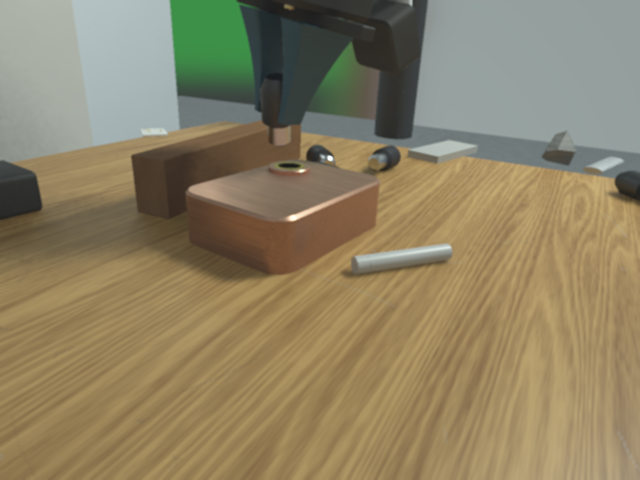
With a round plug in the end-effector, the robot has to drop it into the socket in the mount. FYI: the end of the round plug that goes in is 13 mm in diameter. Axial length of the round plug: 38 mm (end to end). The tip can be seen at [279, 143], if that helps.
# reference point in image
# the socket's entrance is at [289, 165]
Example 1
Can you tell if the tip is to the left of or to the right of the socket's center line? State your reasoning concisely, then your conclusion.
Tip at [279, 143], socket at [289, 165]
Gap along the axis ≈ 12.2 mm
Pushed straight in, it lands at [279, 164]
Its miss has a component of 10.2 px left
Scale that way ≈ 1.71 px/mm
Offset = 10.2 / 1.71 = 6.0 mm
So: left

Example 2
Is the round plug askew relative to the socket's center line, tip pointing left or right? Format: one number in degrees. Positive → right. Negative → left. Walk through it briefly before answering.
Tip at [279, 143]
30 mm back along its center line: [277, 92]
If it were straight, that would be at [279, 89]
The difference has a component of 1.8 px left
At about 1.83 px/mm, that's 1.8 / 1.83 = 1.0 mm
Its back end leans asin(1.0 / 30) = 2° that way, so its tip points right
So: 2

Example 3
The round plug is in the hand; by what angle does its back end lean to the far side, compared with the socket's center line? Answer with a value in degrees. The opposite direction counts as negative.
-14
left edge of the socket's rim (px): [277, 165]
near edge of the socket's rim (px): [289, 168]
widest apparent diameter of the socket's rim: 23 px
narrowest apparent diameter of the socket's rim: 6 px
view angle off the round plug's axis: 64°
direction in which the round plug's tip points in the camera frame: [-0.02, 0.80, 0.60]
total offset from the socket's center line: 6.9 mm
